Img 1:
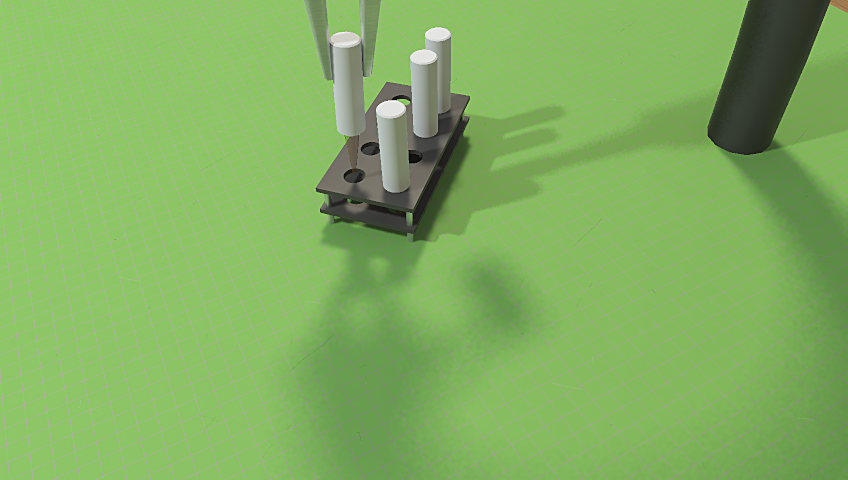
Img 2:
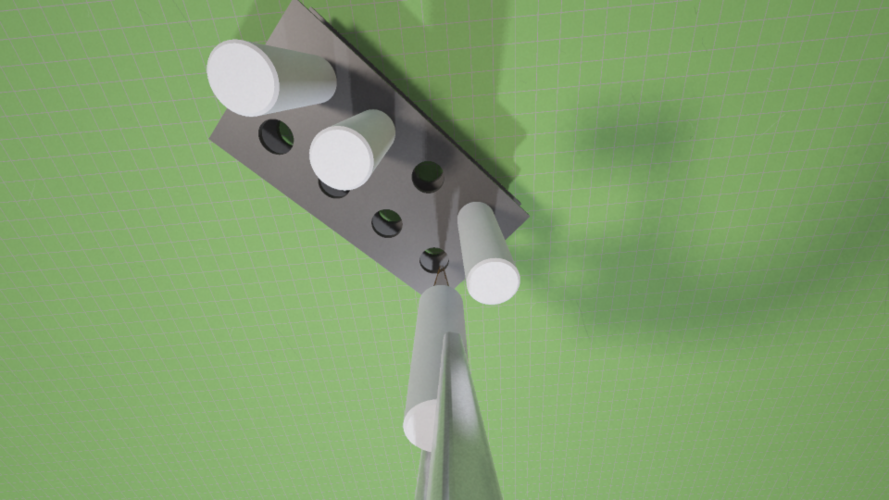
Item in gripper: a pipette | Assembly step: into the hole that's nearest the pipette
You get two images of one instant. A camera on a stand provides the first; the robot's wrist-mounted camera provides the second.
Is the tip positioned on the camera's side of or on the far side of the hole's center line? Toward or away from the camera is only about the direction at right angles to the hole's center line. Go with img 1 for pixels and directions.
camera's side

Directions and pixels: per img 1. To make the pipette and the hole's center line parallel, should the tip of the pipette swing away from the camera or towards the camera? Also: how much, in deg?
away, 2°

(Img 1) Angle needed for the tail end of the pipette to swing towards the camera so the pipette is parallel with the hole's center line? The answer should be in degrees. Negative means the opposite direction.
2

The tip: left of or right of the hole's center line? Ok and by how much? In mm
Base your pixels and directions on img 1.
right, 0.2 mm

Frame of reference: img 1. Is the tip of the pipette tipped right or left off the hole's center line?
left

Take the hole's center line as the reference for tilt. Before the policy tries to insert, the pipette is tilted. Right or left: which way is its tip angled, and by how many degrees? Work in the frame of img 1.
Left, 3 degrees

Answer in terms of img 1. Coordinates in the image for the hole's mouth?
(354, 175)

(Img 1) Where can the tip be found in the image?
(354, 173)

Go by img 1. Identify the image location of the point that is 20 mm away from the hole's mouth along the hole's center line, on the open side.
(351, 155)

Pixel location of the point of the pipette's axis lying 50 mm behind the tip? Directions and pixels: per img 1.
(350, 116)

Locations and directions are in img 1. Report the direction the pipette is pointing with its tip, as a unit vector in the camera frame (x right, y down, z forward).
[-0.02, 0.71, 0.70]

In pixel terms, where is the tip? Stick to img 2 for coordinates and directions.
(441, 267)

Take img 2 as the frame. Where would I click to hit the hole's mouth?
(434, 260)

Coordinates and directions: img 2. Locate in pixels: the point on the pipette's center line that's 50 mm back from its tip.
(440, 315)

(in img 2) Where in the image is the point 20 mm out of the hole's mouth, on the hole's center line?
(434, 278)

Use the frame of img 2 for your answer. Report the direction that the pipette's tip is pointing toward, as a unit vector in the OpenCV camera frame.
[0.00, -0.38, 0.93]

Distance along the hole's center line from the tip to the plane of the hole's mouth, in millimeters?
6.2 mm

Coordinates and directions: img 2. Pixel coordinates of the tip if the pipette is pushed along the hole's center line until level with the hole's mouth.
(441, 261)

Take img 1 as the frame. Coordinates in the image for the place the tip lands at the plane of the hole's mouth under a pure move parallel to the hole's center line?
(355, 179)

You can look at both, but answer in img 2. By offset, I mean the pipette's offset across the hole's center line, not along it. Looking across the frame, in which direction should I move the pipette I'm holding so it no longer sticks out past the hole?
To the left.

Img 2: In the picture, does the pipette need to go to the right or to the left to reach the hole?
It needs to go to the left.
